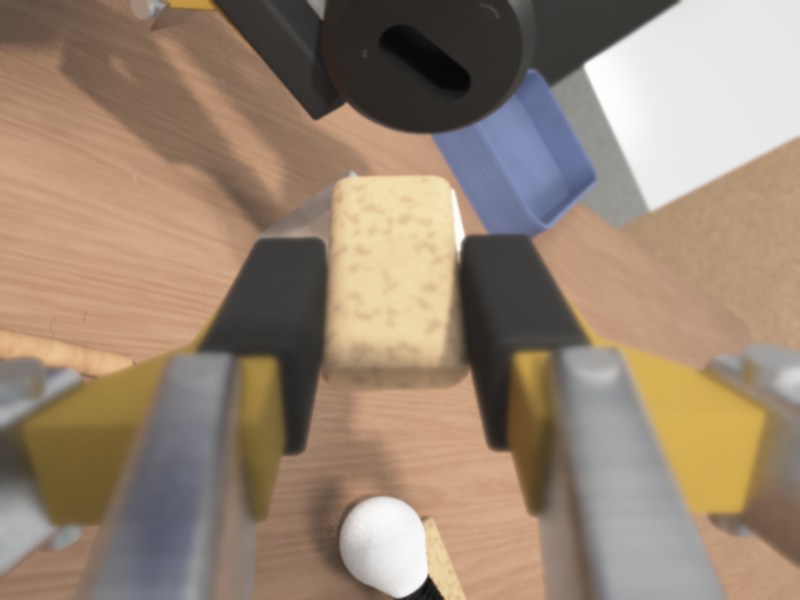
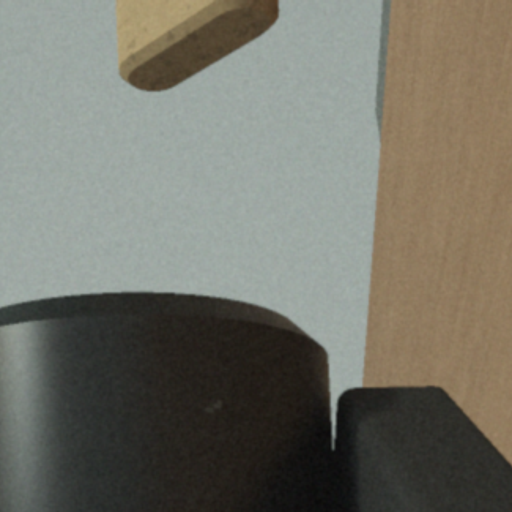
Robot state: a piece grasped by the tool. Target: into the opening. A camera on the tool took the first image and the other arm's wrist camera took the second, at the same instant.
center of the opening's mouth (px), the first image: (425, 65)
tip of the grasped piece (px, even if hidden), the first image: (391, 190)
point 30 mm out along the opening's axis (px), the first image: (430, 185)
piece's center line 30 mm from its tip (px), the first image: (395, 356)
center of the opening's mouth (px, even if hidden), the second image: (136, 346)
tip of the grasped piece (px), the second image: (195, 52)
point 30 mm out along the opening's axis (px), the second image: (127, 39)
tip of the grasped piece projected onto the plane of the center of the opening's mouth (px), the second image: (207, 339)
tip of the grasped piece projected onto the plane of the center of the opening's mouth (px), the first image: (393, 82)
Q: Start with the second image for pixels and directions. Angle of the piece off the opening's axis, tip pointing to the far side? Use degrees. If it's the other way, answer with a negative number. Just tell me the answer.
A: -1
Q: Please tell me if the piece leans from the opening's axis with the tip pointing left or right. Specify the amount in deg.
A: right, 1 degree
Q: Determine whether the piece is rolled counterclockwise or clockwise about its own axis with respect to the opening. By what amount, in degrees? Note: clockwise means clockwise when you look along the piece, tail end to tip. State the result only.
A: counterclockwise, 41 degrees
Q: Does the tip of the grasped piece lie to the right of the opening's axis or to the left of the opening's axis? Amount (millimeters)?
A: right, 6.4 mm
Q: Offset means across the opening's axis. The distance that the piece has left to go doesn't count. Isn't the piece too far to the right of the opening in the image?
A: Yes
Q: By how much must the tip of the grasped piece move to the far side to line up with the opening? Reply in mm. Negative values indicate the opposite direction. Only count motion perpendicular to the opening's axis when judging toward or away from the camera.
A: 1.7
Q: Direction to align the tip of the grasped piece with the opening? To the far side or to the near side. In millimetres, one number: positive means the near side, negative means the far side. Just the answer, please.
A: -1.7
